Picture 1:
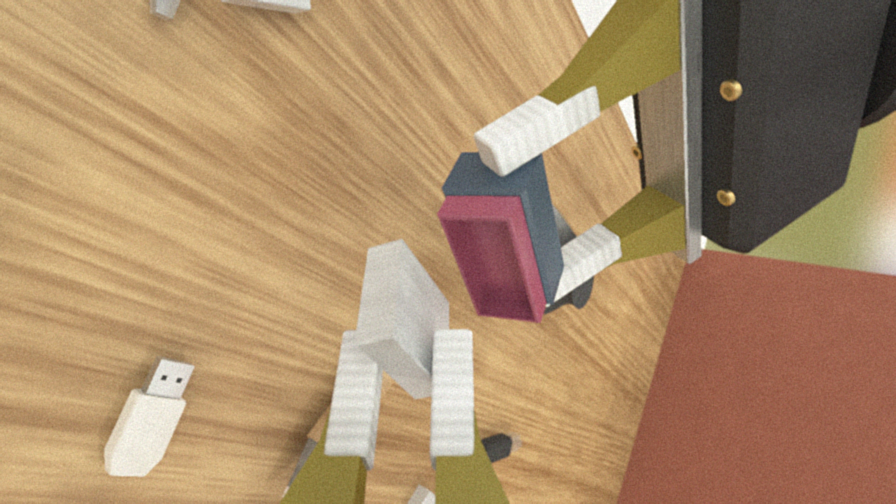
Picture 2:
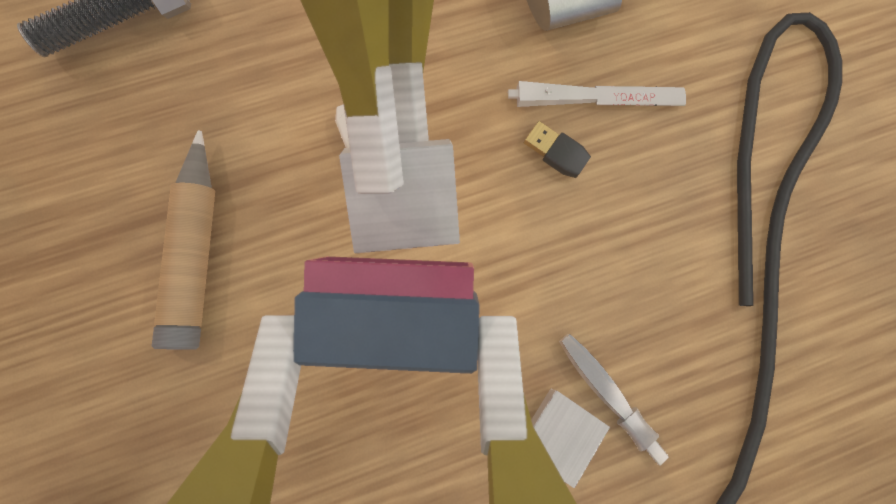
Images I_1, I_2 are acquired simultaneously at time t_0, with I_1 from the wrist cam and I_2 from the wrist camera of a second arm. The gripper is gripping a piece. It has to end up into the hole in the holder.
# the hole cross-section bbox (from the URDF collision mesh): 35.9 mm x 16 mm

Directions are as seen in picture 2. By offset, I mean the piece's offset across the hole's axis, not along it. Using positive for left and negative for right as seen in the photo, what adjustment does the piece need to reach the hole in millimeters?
+3 mm
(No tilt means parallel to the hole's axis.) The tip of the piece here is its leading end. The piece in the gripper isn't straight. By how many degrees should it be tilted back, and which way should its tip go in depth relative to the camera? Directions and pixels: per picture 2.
18.1°, tip toward the camera
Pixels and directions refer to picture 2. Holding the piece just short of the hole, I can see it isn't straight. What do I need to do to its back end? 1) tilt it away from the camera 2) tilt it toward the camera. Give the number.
1
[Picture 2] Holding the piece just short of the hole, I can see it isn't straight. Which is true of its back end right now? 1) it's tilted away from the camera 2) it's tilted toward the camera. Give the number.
2
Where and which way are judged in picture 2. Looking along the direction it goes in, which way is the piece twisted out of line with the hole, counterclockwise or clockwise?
It's twisted 5.2° counterclockwise out of line.
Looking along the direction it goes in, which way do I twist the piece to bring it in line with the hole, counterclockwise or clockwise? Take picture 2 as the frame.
Twist it 5.2° clockwise.
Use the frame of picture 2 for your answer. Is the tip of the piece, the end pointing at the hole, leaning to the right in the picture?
Yes
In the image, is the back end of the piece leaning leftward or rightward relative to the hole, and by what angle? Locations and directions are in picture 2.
Leftward, 8.2°
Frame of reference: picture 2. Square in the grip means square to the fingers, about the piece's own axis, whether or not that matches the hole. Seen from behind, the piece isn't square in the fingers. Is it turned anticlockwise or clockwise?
anticlockwise
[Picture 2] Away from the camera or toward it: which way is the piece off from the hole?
away
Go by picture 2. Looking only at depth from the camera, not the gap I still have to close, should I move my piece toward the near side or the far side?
Toward the near side.
